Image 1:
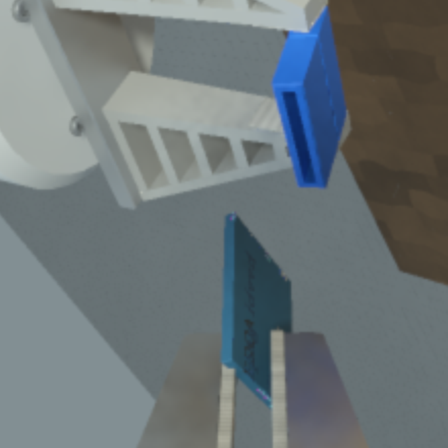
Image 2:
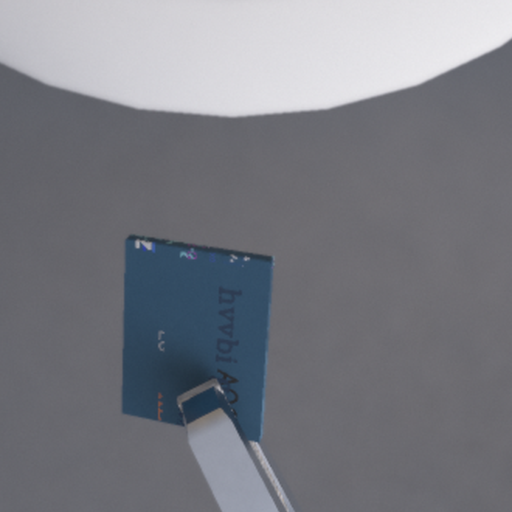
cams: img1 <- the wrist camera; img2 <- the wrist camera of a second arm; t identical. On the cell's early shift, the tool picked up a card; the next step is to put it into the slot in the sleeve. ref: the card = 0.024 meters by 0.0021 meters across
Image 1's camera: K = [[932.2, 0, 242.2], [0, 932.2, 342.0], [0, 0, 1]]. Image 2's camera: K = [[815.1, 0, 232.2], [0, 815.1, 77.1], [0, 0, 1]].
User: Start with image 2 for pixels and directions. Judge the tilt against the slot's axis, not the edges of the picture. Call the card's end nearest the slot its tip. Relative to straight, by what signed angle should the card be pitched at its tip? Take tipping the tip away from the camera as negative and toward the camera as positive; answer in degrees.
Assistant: -14°
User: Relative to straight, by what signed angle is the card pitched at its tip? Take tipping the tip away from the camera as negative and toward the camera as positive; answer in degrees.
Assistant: +14°
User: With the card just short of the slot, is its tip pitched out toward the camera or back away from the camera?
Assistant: Out toward the camera
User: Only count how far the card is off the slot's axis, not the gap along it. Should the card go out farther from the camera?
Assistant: Yes
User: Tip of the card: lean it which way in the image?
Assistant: Left
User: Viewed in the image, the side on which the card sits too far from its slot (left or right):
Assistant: Left
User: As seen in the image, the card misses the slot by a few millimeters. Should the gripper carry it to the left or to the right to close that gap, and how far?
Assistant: To the right, 5 mm
